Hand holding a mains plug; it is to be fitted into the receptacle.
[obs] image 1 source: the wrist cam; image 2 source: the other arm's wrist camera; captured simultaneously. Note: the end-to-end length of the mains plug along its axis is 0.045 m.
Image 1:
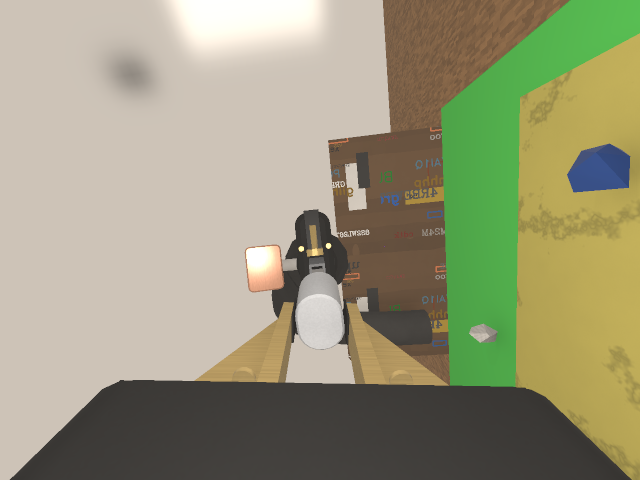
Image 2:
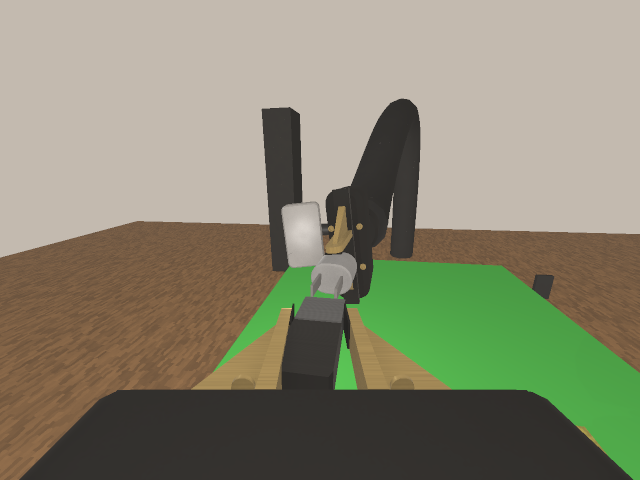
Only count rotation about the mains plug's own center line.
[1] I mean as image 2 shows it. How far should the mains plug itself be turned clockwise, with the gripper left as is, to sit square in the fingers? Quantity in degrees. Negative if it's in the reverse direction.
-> -8
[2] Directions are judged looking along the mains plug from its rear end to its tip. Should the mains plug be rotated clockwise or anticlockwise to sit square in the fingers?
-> clockwise
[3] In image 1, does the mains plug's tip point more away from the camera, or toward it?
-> away
